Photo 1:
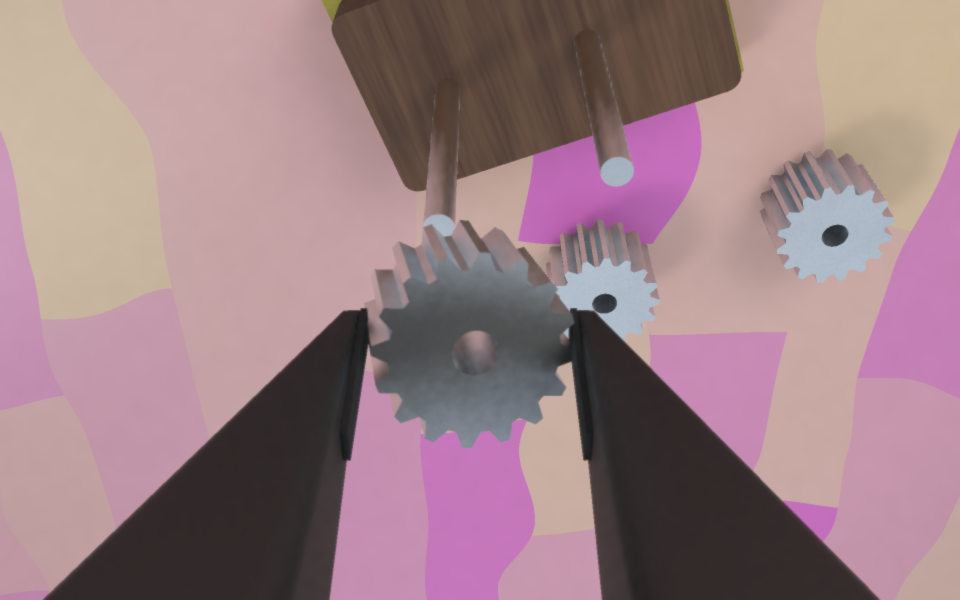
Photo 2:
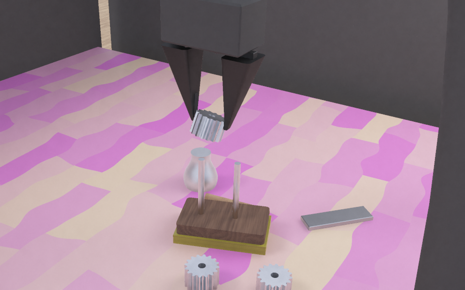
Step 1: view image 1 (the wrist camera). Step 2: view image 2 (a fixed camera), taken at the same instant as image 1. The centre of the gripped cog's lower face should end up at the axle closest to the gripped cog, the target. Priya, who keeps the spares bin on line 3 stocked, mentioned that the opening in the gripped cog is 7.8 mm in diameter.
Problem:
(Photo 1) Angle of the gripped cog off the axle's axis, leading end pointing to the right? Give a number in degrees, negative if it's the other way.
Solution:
-8
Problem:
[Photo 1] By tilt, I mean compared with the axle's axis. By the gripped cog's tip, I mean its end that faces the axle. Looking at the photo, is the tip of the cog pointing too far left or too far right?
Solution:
It's pointing too far left.
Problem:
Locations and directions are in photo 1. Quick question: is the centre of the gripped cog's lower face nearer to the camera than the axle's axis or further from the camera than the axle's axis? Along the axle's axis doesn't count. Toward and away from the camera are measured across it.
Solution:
Nearer
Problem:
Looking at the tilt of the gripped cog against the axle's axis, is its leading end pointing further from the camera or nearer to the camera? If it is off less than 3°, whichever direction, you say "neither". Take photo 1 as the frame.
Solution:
Further
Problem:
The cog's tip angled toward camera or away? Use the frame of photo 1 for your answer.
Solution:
away
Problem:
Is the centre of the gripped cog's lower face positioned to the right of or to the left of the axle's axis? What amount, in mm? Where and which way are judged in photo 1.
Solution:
4 mm right
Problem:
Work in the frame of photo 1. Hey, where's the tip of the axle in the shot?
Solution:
(439, 228)
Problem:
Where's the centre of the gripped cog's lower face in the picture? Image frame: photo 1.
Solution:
(456, 310)
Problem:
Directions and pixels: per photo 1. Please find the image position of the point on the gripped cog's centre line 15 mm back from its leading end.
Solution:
(468, 338)
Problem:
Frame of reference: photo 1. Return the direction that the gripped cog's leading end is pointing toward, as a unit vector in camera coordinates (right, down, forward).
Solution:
[-0.16, -0.31, 0.94]
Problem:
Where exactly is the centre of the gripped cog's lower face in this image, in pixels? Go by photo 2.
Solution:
(205, 135)
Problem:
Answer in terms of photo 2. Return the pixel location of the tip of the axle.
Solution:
(201, 159)
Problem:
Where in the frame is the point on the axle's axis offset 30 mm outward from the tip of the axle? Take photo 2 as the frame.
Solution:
(201, 133)
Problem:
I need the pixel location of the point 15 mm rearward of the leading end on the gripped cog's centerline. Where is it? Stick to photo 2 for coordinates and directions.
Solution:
(210, 122)
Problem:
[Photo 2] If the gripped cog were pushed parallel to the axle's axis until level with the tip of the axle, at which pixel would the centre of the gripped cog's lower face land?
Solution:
(205, 160)
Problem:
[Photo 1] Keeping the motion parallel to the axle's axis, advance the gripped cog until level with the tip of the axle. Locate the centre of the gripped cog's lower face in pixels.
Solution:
(459, 226)
